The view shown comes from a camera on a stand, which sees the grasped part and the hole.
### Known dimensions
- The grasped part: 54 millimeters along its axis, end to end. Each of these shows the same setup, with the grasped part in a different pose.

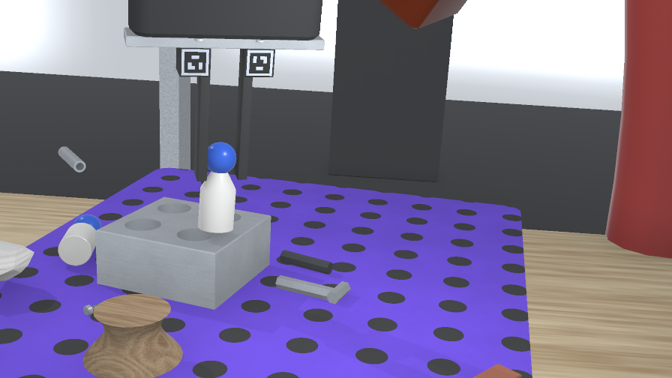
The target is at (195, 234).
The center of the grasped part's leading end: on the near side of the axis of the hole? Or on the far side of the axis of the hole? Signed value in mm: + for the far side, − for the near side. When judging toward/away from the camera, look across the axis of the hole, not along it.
-3
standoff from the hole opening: 5 mm

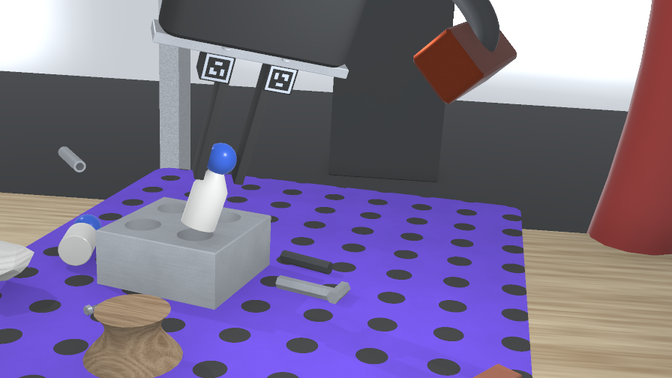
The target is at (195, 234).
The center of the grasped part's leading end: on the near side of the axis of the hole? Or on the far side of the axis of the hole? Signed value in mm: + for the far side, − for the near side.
-2
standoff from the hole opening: 7 mm

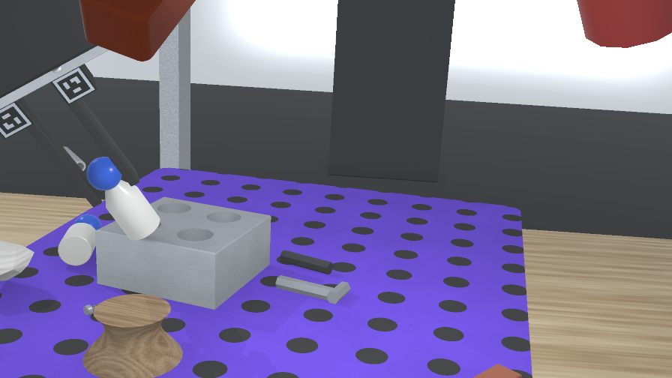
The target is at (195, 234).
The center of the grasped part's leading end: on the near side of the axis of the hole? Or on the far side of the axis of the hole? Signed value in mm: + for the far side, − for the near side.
-5
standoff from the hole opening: 7 mm

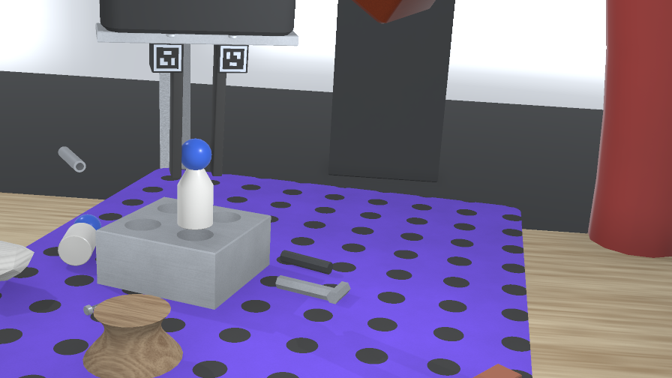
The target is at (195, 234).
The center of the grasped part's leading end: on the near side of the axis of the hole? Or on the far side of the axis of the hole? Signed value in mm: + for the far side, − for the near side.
0
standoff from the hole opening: 7 mm

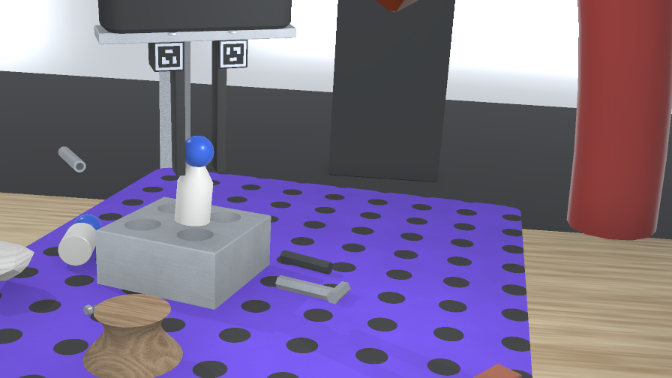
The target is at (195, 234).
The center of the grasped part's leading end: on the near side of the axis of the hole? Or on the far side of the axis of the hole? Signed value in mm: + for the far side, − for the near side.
1
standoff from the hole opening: 8 mm

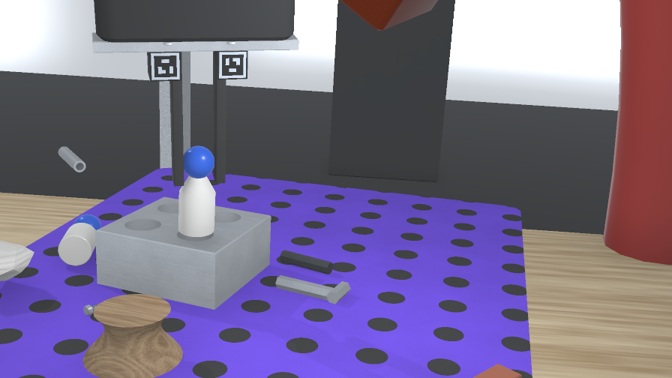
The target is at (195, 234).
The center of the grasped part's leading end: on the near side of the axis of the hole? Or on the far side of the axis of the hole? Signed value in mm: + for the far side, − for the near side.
-5
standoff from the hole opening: 5 mm

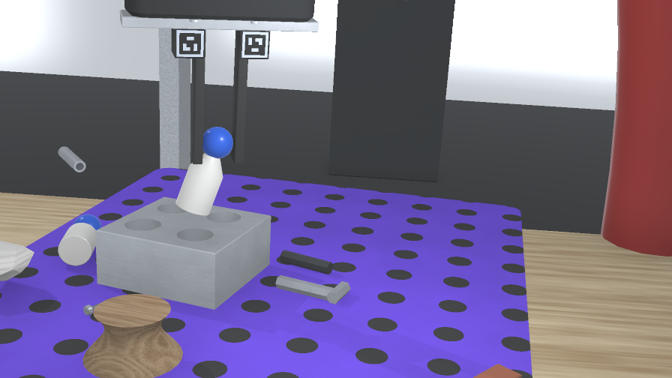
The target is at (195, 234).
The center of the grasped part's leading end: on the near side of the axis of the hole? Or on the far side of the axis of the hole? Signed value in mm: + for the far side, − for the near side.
3
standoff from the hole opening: 16 mm

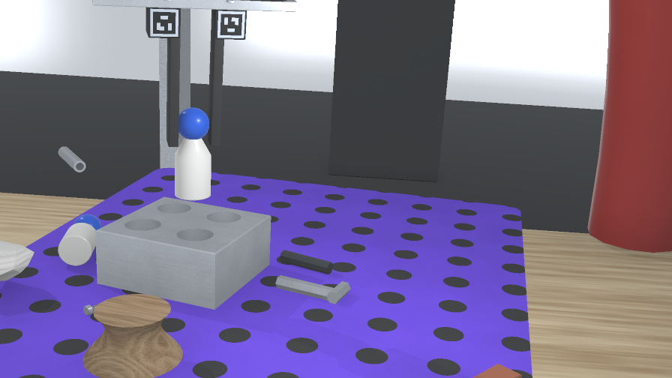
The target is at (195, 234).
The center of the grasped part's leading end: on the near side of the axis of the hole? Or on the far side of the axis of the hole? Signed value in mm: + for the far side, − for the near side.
-1
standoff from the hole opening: 26 mm
